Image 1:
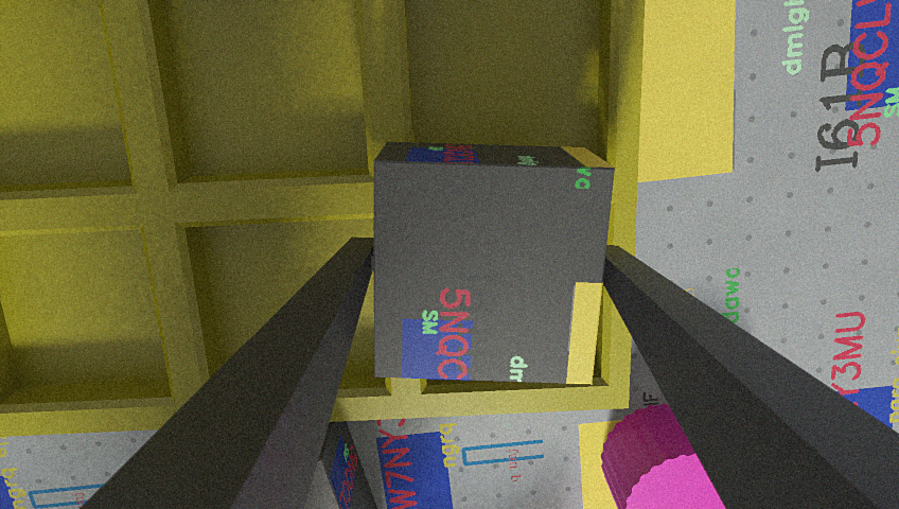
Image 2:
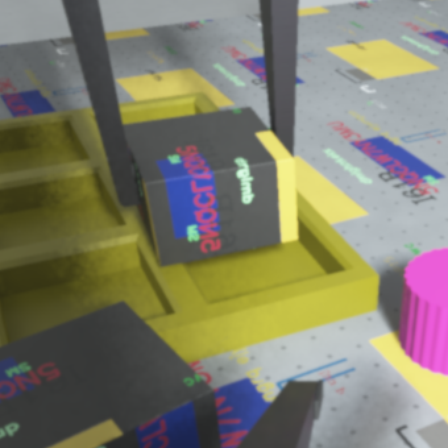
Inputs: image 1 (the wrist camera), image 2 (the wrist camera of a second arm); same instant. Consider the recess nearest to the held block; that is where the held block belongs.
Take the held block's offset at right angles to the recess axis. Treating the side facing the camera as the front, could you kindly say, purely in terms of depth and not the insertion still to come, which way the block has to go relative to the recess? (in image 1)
Toward the back
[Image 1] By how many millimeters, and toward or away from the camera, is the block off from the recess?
23.1 mm toward the camera.
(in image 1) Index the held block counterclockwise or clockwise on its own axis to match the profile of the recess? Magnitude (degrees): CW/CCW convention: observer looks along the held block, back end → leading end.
4° counterclockwise
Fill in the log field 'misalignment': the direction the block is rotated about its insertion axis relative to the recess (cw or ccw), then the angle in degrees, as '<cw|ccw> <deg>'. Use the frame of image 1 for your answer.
cw 4
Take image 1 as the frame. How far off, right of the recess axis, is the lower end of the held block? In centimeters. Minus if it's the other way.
-0.38
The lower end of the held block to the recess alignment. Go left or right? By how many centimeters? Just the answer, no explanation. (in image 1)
0.38 cm right
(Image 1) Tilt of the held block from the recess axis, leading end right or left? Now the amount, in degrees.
1° right
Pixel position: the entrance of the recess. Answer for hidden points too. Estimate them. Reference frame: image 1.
(513, 302)
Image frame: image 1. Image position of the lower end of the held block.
(481, 238)
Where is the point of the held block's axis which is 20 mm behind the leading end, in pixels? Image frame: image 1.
(485, 260)
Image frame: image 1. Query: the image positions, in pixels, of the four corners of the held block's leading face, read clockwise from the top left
(387, 141), (583, 147), (567, 328), (386, 322)
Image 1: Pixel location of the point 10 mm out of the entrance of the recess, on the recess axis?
(517, 315)
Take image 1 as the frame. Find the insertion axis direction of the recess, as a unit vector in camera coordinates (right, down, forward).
[-0.01, -0.28, 0.96]
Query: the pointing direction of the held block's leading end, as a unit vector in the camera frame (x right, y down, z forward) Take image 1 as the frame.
[0.02, -0.28, 0.96]
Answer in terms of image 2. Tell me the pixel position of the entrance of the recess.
(254, 248)
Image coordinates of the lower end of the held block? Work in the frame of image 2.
(213, 220)
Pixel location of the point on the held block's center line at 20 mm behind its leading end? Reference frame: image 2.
(207, 175)
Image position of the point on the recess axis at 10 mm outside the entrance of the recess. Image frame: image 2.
(253, 225)
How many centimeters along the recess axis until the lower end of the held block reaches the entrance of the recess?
0.34 cm
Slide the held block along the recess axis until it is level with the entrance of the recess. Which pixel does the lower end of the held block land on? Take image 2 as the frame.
(214, 228)
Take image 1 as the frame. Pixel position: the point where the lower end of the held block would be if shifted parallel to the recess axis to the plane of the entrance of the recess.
(480, 235)
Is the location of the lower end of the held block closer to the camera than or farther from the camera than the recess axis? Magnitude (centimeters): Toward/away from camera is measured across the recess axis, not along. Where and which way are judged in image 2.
1.76 cm farther
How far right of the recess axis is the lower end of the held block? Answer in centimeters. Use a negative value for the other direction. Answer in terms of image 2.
-1.55
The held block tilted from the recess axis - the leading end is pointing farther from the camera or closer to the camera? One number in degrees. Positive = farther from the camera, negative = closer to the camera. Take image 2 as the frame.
0
